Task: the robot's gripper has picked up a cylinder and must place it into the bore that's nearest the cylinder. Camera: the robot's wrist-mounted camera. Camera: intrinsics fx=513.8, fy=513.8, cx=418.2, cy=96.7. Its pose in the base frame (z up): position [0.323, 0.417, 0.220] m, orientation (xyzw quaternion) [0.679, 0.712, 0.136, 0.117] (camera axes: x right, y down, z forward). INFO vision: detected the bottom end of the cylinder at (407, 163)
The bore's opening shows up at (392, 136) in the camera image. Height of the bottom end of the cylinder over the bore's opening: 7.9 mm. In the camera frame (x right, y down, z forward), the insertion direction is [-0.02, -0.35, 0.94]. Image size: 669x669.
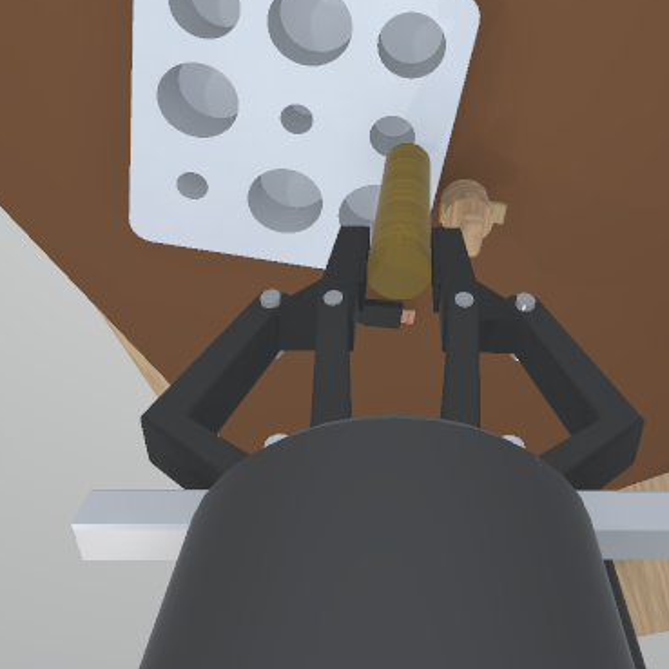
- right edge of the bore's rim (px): (415, 137)

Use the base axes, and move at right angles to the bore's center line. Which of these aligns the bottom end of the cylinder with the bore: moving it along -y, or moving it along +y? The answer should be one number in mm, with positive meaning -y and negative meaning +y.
7

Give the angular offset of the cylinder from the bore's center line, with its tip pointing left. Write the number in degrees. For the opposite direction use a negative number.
-2

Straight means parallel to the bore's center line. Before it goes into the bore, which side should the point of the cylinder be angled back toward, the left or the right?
It should be angled back toward the left.
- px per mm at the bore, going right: 2.4
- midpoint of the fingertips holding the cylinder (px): (400, 240)

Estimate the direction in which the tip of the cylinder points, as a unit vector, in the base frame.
[0.03, 0.04, -1.00]
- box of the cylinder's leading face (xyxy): [385, 142, 430, 183]

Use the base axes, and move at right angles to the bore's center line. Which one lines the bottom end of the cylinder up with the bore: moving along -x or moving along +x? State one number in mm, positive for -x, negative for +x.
8

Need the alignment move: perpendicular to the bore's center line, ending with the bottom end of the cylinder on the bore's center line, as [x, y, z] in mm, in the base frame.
[-8.1, -6.9, 0.0]
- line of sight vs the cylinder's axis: 26 degrees

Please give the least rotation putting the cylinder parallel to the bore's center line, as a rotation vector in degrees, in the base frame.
[-2, 2, 0]

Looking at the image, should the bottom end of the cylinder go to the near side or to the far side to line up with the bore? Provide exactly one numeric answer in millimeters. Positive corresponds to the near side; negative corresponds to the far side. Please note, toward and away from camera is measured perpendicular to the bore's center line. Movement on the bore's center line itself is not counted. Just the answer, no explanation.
8

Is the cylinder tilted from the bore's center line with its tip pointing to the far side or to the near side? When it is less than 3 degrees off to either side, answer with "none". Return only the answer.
none
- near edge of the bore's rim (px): (392, 115)
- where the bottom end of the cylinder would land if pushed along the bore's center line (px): (407, 154)
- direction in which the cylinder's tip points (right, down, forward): [0.02, -0.32, 0.95]
